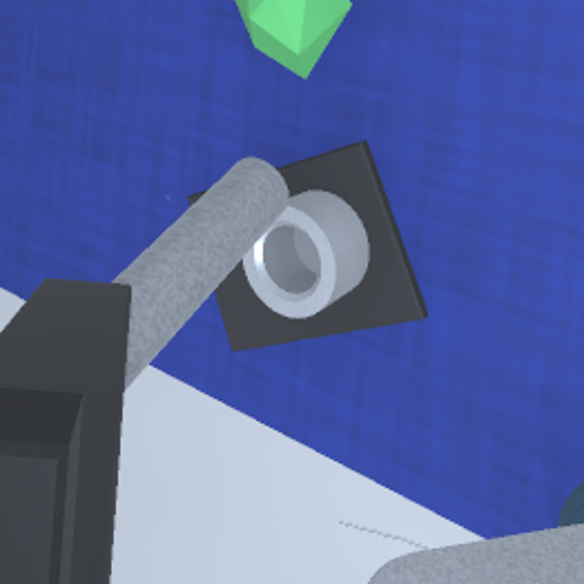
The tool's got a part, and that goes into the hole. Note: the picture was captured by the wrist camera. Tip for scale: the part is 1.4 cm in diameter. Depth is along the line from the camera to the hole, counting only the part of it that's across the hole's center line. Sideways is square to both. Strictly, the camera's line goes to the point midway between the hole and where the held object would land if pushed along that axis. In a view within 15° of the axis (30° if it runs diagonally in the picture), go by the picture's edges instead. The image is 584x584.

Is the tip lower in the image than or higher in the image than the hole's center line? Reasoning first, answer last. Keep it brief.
Tip at [265, 181], hole at [286, 260]
Gap along the axis ≈ 8.5 mm
Pushed straight in, it lands at [285, 174]
Its miss has a component of 79.7 px up in the image
Scale that way ≈ 4.7 px/mm
Offset = 79.7 / 4.7 = 17.0 mm
So: Higher

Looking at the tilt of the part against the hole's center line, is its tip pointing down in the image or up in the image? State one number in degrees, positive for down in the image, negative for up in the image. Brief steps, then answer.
Tip at [265, 181]
30 mm back along its center line: [184, 265]
If it were straight, that would be at [179, 212]
The difference has a component of 49.2 px down in the image
At about 5.57 px/mm, that's 49.2 / 5.57 = 8.8 mm
Its rear end leans asin(8.8 / 30) = 17° that way, so its tip points up in the image
So: -17

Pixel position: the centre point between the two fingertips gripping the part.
[82, 361]

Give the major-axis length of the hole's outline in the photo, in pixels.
71

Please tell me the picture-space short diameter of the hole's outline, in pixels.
54

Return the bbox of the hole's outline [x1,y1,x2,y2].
[259, 227, 316, 295]
